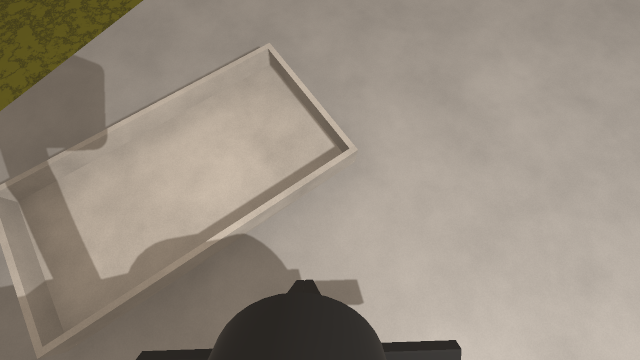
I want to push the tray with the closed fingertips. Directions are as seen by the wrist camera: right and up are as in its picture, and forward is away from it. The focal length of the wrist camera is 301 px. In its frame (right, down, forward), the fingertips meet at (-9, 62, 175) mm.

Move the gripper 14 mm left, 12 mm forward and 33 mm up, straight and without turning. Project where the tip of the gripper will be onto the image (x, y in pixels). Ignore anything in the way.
(283, 226)

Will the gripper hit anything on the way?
No.

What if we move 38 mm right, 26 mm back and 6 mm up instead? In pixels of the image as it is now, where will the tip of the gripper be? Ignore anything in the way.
(378, 293)
